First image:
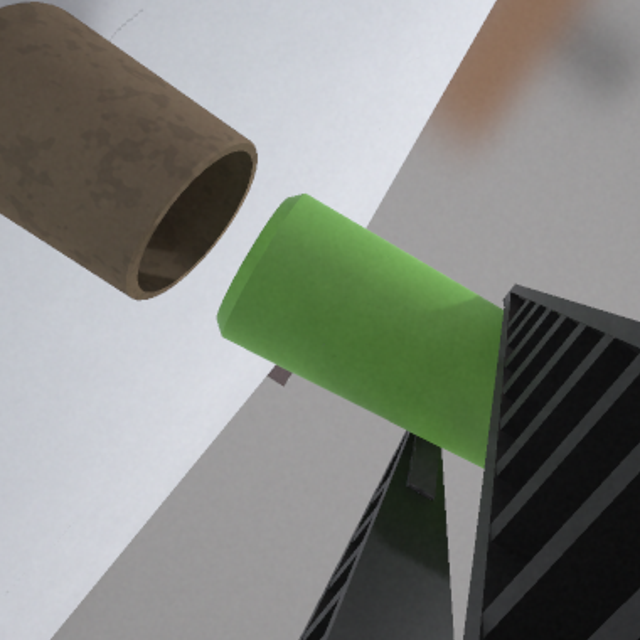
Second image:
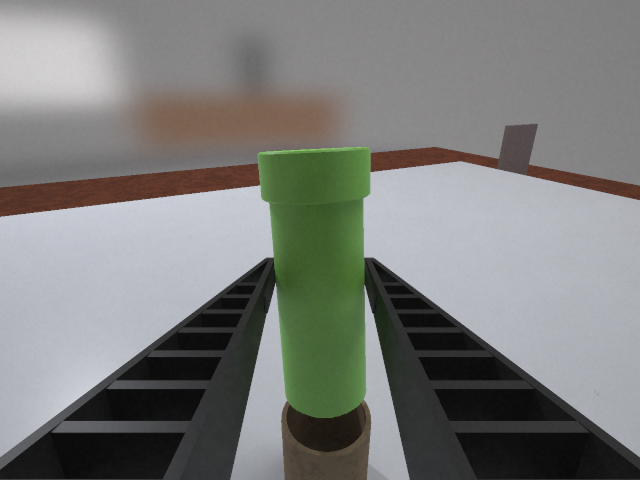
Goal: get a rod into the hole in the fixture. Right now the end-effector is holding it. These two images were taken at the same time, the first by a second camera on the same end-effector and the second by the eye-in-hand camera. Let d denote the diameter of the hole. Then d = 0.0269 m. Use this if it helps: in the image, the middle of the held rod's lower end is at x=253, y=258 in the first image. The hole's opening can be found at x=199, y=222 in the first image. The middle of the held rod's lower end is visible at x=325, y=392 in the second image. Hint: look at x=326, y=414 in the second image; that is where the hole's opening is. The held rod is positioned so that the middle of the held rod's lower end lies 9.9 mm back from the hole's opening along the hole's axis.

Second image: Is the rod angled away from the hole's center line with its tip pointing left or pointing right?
Right
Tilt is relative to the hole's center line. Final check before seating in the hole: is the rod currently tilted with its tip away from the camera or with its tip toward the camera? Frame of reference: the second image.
It is tilted with its tip 8° toward the camera.
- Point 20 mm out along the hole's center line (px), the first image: x=306, y=295
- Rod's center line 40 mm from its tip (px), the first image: x=464, y=373
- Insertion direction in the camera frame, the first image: [-0.81, -0.57, -0.13]
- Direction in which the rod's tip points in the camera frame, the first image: [-0.84, -0.48, -0.25]
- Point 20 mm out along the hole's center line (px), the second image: x=326, y=369
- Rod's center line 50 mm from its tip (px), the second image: x=318, y=246
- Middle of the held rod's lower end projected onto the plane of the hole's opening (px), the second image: x=325, y=414
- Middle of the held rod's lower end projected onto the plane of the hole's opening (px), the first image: x=199, y=221
